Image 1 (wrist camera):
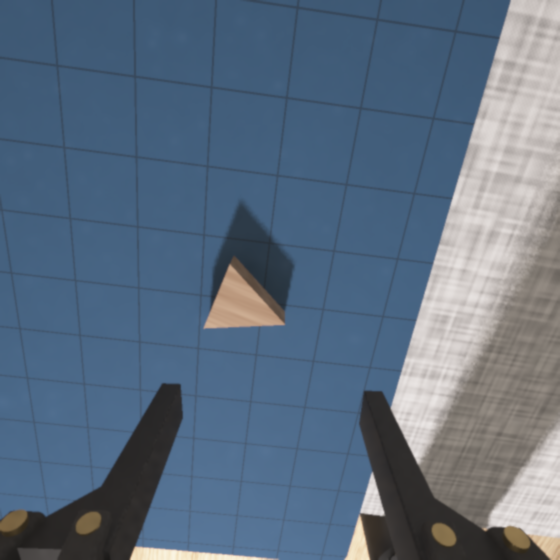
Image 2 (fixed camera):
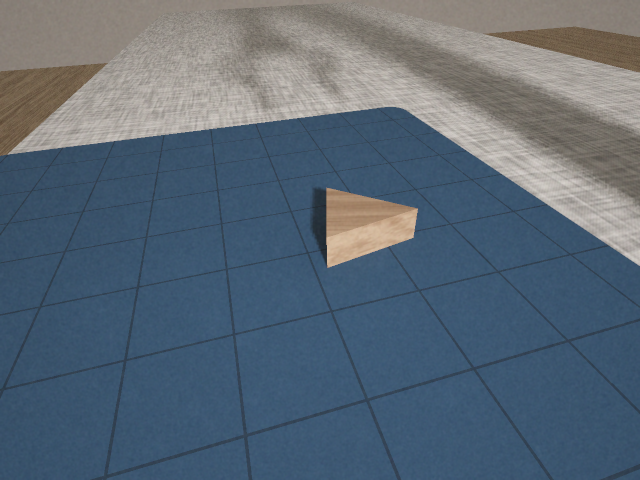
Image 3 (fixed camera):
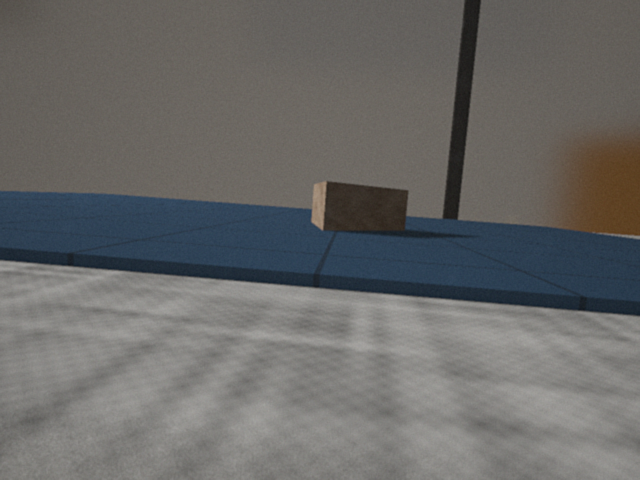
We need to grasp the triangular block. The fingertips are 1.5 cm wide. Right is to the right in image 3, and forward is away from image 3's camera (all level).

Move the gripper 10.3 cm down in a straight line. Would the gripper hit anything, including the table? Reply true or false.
true
